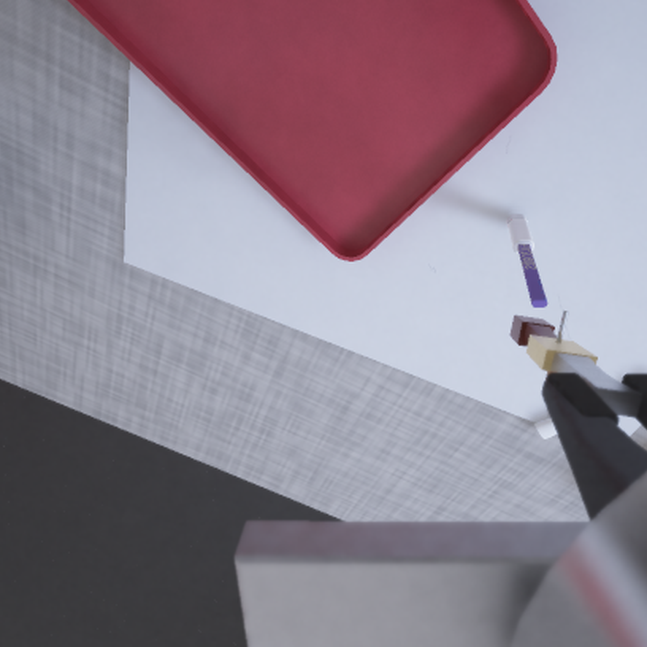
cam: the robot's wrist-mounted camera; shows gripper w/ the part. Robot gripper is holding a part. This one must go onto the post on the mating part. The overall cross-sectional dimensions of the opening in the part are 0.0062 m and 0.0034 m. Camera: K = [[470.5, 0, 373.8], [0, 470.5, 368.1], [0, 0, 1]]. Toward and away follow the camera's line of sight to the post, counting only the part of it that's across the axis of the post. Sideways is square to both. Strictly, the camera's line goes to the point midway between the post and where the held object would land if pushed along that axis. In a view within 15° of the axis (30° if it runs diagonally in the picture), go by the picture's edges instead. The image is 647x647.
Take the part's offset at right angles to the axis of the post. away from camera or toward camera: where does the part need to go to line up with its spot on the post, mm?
toward camera, 6.6 mm
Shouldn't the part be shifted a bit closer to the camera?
Yes
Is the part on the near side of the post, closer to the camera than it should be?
No
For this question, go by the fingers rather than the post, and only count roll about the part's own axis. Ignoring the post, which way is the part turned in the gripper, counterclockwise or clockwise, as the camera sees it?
It's turned clockwise in the gripper.
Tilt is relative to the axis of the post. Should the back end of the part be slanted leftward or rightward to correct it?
It should be slanted leftward.
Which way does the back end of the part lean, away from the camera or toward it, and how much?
Toward the camera, 20 degrees.
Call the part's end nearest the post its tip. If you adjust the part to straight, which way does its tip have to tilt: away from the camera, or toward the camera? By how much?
Toward the camera, 20 degrees
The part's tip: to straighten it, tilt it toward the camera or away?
Toward, by 20°.
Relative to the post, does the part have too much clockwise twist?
Yes.
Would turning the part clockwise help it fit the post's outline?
No.
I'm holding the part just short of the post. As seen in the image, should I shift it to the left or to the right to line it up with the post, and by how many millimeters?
To the right, 7.0 mm
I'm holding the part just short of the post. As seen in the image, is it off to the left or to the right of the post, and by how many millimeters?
To the left, 7.0 mm
